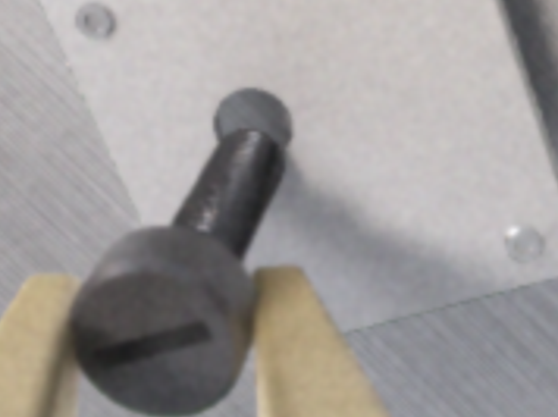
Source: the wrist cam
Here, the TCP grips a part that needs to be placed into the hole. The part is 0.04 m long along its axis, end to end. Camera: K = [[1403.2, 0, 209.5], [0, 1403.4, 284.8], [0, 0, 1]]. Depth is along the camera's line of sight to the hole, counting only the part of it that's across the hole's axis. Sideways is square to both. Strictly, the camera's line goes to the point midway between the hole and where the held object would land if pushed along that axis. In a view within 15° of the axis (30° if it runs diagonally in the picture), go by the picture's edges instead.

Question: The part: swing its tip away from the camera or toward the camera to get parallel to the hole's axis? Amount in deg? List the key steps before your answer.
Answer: Tip at [249, 161]
30 mm back along its center line: [181, 289]
If it were straight, that would be at [181, 289]
The difference has a component of 0.0 px toward the camera
At about 9.72 px/mm, that's 0.0 / 9.72 = 0.0 mm
Its back end leans asin(0.0 / 30) = 0° that way
So: 0°
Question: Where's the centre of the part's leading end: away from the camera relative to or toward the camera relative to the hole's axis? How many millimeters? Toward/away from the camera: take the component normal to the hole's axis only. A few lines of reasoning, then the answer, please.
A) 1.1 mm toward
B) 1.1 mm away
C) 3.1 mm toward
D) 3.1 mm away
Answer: Tip at [249, 161], hole at [253, 127]
Gap along the axis ≈ 1.2 mm
Pushed straight in, it lands at [252, 156]
Its miss has a component of 26.7 px away from the camera
Scale that way ≈ 8.58 px/mm
Offset = 26.7 / 8.58 = 3.1 mm
So: D
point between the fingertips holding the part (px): [166, 298]
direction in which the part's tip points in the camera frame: [0.22, -0.45, 0.86]
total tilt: 0°
